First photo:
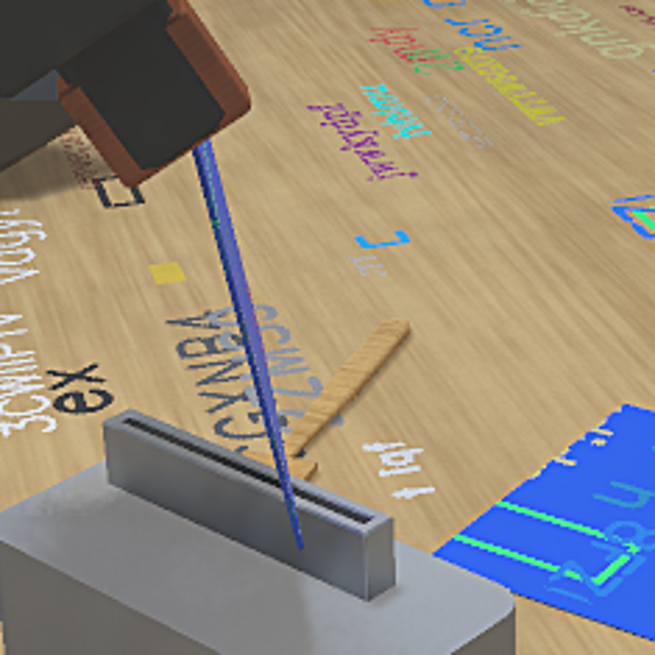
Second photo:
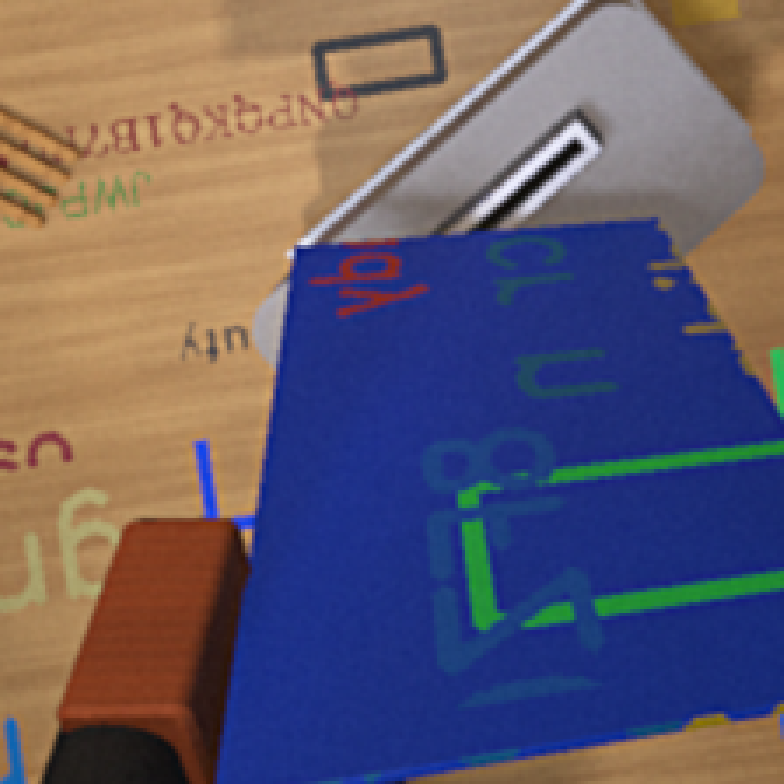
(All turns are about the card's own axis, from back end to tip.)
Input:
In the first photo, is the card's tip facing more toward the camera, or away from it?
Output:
away

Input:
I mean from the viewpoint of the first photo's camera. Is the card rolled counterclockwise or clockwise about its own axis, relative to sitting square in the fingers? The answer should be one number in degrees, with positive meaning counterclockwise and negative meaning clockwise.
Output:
-0.9
